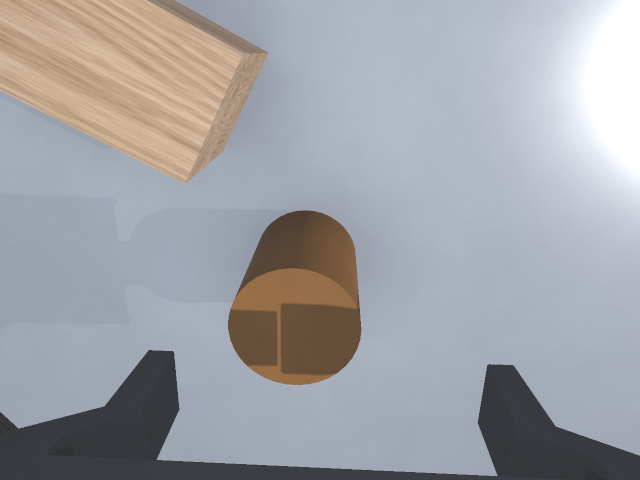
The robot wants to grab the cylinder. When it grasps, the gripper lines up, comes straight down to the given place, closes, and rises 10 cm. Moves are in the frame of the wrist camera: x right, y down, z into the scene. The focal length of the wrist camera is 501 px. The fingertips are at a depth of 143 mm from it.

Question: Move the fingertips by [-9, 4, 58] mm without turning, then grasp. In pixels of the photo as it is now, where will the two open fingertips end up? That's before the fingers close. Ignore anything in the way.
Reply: [194, 351] and [411, 360]

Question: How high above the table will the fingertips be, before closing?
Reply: 40 mm

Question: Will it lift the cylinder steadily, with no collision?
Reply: No

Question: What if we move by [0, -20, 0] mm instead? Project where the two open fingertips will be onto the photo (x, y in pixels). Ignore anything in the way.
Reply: [176, 313] and [482, 325]
